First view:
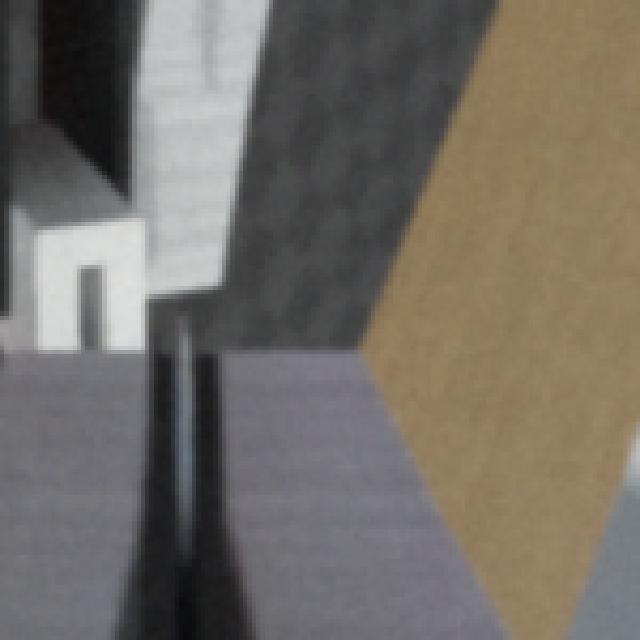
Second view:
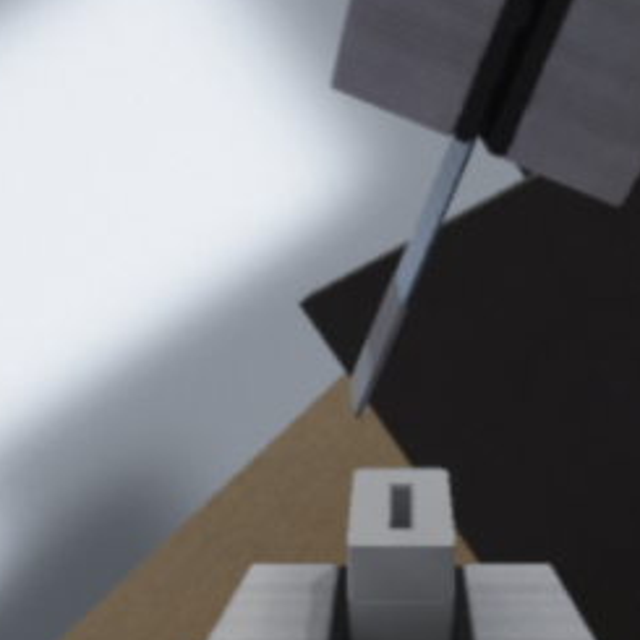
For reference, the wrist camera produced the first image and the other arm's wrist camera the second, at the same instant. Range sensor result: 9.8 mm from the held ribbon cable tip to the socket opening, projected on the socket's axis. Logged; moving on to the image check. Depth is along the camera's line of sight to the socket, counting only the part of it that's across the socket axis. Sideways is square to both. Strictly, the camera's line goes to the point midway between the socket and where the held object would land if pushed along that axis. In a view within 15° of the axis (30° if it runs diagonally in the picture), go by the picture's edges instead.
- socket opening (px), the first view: (92, 316)
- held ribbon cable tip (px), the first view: (185, 361)
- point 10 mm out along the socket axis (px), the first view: (137, 374)
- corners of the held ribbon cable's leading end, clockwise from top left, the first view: (176, 315), (184, 315), (194, 406), (187, 406)
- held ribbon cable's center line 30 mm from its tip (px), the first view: (183, 580)
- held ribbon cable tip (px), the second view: (355, 398)
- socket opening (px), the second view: (400, 504)
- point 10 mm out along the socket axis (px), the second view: (400, 395)
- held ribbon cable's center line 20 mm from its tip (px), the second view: (450, 172)
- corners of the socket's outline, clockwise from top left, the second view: (390, 484), (411, 484), (412, 526), (389, 526)
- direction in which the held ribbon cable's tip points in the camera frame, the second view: [-0.37, 0.84, 0.40]
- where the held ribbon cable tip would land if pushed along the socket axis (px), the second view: (357, 505)
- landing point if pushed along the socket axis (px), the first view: (139, 305)
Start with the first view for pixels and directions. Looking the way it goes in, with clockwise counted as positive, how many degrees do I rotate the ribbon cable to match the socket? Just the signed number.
+5.8
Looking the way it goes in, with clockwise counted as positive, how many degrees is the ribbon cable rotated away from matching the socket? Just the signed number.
-5.8
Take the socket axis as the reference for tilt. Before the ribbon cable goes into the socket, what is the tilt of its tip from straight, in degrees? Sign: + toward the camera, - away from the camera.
-16.4°
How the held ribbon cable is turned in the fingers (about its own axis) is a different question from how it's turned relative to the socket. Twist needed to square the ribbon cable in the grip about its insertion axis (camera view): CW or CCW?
CW
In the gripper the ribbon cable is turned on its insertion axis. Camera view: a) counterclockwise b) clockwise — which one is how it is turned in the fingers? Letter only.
a
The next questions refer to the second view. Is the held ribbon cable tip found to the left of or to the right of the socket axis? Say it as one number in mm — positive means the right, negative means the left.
-4
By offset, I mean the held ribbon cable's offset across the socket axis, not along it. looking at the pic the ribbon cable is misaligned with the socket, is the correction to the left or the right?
to the right
